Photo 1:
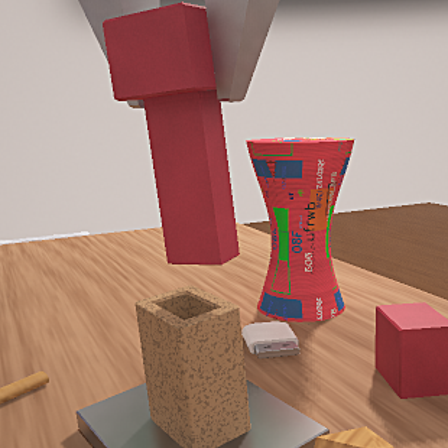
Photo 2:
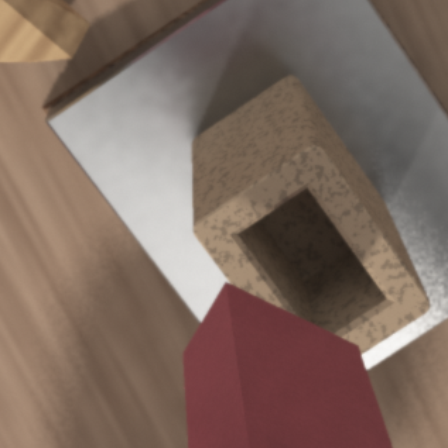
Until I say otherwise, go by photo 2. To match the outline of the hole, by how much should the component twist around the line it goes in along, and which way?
Clockwise, 26°.
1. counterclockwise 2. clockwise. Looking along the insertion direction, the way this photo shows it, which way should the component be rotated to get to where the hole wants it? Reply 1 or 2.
2
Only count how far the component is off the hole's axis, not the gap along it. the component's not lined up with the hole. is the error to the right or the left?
to the left
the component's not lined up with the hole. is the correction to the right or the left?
to the right
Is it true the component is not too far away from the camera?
No
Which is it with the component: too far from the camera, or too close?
Too far from the camera, 6.2 mm.
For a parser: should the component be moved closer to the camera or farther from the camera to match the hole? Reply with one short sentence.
It should be moved closer to the camera.
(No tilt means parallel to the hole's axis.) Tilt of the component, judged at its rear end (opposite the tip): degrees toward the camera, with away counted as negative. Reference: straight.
-3°
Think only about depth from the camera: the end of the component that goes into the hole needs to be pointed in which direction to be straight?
Away from the camera
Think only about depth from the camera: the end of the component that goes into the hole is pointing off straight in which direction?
Toward the camera
